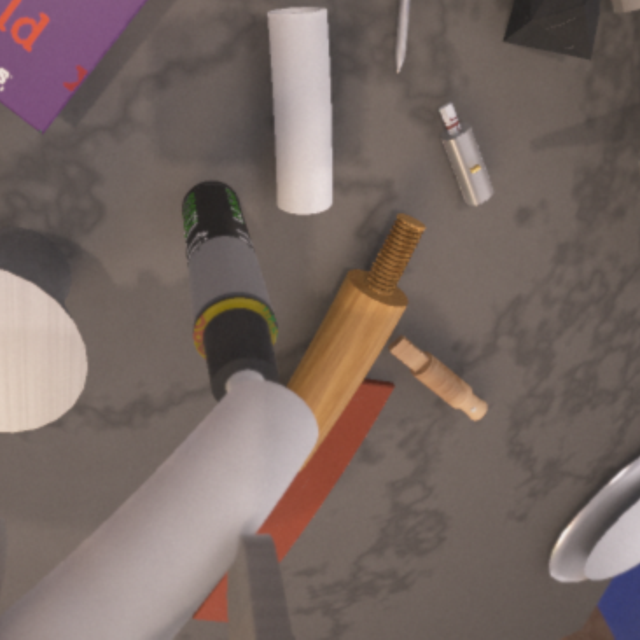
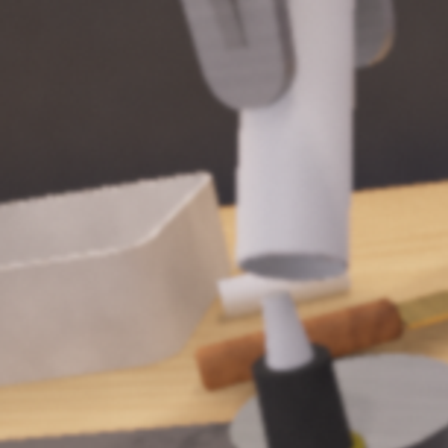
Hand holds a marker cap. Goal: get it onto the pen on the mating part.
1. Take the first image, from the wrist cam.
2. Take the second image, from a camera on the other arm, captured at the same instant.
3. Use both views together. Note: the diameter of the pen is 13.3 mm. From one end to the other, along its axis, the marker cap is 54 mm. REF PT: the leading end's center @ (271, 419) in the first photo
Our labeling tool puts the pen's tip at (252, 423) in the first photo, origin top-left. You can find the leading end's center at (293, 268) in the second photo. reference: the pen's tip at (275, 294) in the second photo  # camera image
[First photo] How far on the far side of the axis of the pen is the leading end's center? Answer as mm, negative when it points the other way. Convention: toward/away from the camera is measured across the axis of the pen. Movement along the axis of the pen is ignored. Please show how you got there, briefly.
The first photo: leading end at (271, 419), pen at (252, 423)
The second photo: leading end at (293, 268), pen at (275, 294)
Let g be the gap along the axis, d the offset away from the first photo's camera, and s the offset to the right in the first photo
s ≈ 3.0 mm
In the first photo it looks 0.0 mm out along the axis: 0.69 g + 0.73 d - 0.02 s = 0.0
In the second photo it looks 3.1 mm across the axis (right is positive): -0.95 d - 0.3 s = 3.1
Solving: g = 4.5 mm, d = -4.2 mm
Answer: -4.2

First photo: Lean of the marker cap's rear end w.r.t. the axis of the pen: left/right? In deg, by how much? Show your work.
Leading end at (271, 419)
30 mm back along its center line: (154, 561)
If it were straight, that would be at (303, 582)
The difference has a component of 146.0 px left
At about 8.64 px/mm, that's 146.0 / 8.64 = 16.9 mm
Its rear end leans asin(16.9 / 30) = 34° that way, so its leading end points right
Answer: Left, 34°
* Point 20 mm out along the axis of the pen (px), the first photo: (268, 517)
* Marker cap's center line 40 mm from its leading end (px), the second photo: (300, 5)
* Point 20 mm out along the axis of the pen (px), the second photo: (244, 157)
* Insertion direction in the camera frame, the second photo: [0.16, 0.91, 0.37]
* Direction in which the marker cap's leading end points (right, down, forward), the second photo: [0.00, 0.98, -0.20]
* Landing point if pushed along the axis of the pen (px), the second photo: (299, 298)
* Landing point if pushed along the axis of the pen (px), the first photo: (267, 401)

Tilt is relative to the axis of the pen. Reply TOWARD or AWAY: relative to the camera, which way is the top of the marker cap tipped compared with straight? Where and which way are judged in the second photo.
AWAY

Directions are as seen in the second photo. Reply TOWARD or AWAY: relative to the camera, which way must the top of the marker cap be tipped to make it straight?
TOWARD
